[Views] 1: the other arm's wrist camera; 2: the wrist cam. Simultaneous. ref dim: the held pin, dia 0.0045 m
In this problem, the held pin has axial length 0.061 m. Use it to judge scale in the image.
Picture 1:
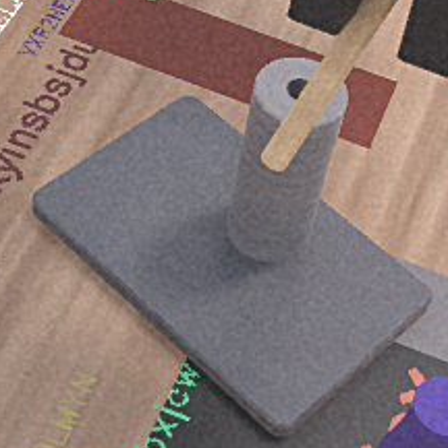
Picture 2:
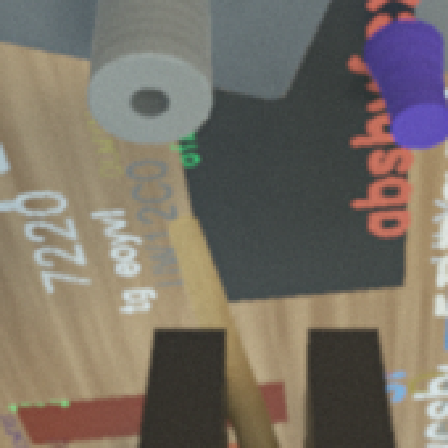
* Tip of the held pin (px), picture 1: (273, 160)
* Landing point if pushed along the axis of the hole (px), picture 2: (183, 205)
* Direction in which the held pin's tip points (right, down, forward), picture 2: [-0.28, -0.48, 0.84]
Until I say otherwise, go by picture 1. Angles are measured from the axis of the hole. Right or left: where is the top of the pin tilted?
right
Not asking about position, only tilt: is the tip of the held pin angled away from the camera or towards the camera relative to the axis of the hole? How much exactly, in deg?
9° towards
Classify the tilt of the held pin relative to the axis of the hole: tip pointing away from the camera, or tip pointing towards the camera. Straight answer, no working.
Towards
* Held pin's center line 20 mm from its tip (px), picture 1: (329, 76)
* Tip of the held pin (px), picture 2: (183, 227)
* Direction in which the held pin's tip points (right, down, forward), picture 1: [-0.42, 0.68, 0.60]
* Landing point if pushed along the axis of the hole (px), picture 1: (269, 177)
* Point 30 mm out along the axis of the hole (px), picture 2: (141, 287)
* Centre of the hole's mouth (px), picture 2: (149, 102)
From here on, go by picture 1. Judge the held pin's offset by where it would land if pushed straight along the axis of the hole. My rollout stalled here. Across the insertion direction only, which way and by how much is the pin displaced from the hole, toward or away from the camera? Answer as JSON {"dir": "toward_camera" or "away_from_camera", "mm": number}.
{"dir": "toward_camera", "mm": 21}
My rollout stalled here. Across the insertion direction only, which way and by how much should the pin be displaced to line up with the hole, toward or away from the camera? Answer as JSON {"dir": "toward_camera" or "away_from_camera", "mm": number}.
{"dir": "away_from_camera", "mm": 21}
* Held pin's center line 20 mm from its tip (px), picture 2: (215, 321)
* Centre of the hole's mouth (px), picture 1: (301, 89)
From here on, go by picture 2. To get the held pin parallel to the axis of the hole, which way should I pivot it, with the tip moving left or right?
Right
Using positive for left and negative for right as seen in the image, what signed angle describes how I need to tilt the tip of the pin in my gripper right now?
-12°
